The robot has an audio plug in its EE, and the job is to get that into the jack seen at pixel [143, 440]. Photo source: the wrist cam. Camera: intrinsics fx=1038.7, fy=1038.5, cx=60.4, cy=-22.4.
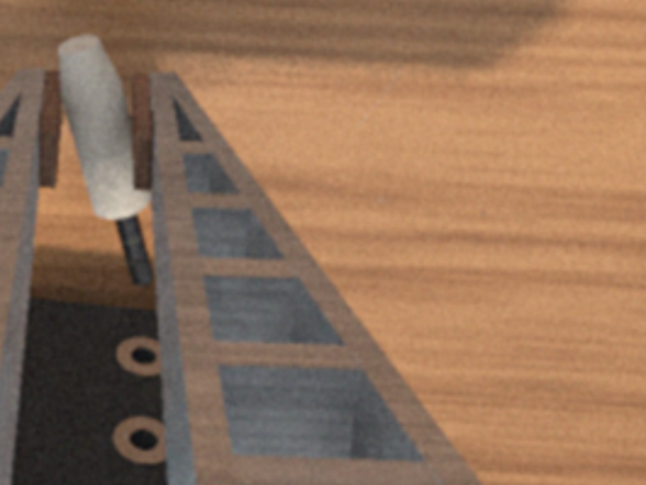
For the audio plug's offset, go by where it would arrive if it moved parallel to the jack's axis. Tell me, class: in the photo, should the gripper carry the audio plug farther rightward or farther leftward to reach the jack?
It should carry it farther rightward.
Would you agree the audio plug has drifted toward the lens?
No
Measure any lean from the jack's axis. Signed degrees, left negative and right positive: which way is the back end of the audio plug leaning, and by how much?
-18°
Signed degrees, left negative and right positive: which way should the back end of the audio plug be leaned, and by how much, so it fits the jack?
+18°
